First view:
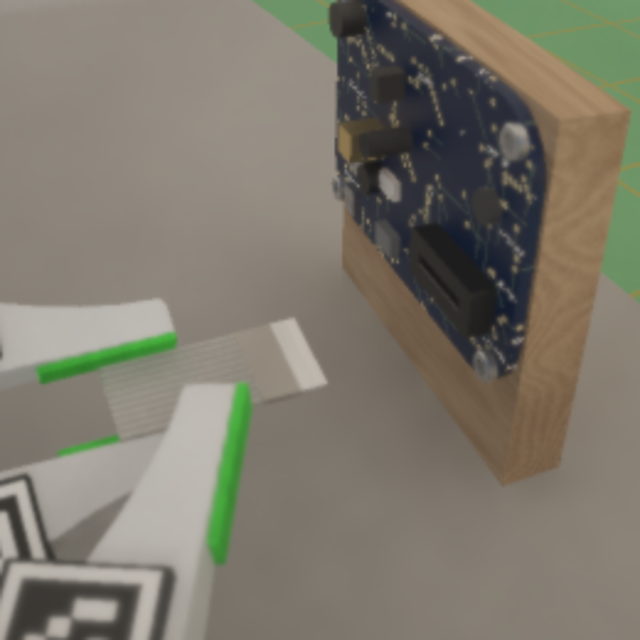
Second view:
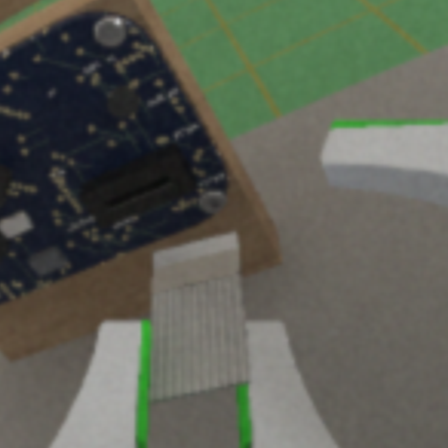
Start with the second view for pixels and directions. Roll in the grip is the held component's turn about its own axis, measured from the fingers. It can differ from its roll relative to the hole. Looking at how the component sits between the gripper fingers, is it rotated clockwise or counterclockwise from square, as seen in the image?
Counterclockwise
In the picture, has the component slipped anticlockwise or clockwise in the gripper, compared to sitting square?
anticlockwise
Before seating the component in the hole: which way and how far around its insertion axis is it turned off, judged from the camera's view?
clockwise 9°
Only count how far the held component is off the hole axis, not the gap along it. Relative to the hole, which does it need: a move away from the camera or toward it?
away
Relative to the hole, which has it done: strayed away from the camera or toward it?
toward
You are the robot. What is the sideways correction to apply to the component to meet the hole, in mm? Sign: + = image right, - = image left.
-10.8 mm
